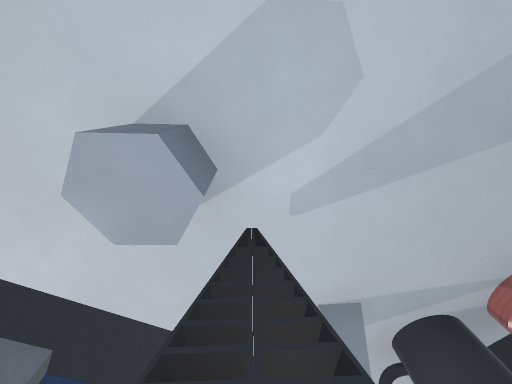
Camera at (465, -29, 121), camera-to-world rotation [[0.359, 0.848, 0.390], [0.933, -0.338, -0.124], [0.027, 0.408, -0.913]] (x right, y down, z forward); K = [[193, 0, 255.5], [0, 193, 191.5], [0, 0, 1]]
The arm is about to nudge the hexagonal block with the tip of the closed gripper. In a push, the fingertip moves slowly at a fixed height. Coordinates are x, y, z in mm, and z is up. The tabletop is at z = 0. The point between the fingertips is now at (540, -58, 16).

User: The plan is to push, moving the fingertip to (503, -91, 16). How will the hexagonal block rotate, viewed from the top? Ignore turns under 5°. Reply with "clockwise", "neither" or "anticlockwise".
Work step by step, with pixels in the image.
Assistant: The push goes from (251, 238) to (179, 209).
In the image, it goes mostly left.
The center of mass is at (153, 180). Projected to the push's height, it's at (157, 177).
The push's line passes below the center of mass.
Pushing left, below the center of mass, turns it clockwise.
Answer: clockwise

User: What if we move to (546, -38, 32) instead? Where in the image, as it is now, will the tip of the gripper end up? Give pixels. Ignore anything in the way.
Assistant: (287, 252)

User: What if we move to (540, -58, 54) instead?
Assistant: (252, 286)
